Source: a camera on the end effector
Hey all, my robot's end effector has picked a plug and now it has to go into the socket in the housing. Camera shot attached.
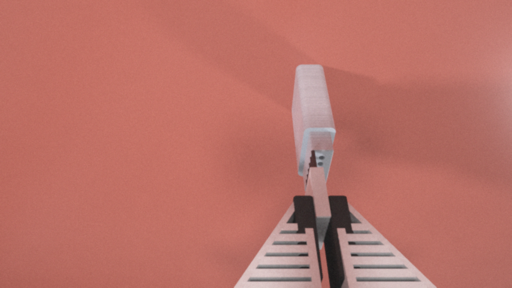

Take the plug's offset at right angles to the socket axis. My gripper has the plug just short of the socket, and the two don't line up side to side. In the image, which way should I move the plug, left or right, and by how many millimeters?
Right, 2.8 mm
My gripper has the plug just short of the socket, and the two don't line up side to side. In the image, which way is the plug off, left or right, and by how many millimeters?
Left, 2.8 mm
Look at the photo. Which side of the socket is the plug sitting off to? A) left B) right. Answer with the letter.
A
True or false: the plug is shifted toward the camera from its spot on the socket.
True
